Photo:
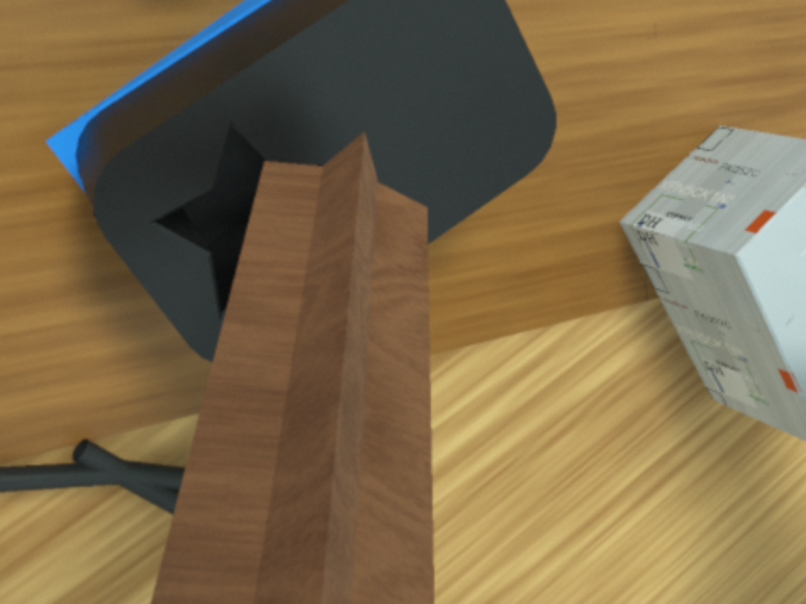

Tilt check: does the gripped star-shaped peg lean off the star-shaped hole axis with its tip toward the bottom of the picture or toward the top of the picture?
Up
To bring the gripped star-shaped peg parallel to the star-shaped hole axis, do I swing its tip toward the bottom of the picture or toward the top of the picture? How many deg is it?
Down, 12 degrees
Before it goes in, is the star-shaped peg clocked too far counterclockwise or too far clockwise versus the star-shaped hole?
clockwise
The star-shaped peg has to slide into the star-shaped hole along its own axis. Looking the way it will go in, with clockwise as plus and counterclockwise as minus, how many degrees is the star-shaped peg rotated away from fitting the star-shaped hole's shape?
+27°
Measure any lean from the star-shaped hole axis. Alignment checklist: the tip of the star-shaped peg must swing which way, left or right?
left
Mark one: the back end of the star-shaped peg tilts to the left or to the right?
left
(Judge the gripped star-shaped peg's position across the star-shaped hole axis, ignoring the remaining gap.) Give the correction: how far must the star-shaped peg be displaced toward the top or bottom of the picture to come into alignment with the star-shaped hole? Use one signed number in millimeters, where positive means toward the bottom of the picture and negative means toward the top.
+7.4 mm
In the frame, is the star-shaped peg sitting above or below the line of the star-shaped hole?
Above
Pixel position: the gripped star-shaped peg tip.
(339, 207)
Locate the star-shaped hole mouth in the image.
(258, 223)
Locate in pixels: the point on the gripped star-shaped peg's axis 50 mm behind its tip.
(316, 396)
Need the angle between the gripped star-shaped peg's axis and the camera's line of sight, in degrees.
30 degrees
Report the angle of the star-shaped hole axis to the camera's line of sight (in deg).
22 degrees
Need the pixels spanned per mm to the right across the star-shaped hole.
5.4
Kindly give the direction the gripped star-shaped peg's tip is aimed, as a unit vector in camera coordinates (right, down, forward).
[0.00, -0.54, 0.84]
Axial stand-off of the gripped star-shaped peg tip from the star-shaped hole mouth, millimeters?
18.7 mm
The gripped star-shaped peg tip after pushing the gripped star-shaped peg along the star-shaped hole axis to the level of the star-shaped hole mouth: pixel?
(308, 178)
